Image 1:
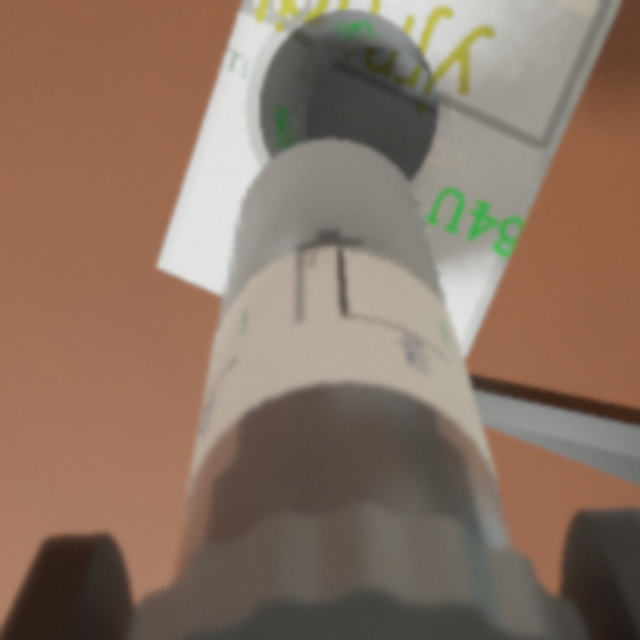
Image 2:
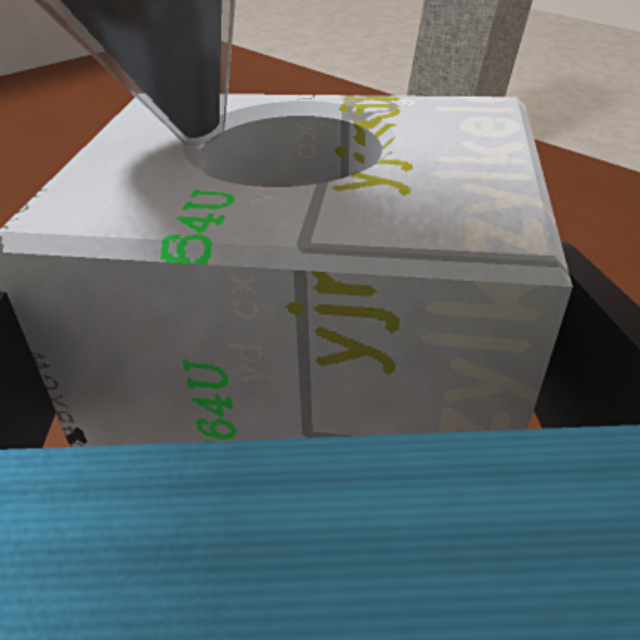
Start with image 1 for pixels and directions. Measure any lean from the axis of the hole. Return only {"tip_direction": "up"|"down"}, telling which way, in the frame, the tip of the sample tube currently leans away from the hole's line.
{"tip_direction": "up"}
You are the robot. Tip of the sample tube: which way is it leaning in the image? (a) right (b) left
b
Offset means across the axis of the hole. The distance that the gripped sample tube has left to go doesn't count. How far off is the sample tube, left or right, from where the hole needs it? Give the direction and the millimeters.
2.4 mm left
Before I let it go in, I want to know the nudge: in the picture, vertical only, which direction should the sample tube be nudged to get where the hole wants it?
Up
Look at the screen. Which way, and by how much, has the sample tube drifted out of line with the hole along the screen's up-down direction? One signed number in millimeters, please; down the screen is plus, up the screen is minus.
+10.4 mm
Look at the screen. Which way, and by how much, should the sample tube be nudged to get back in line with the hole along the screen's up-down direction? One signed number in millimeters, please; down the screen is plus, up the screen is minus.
-10.4 mm
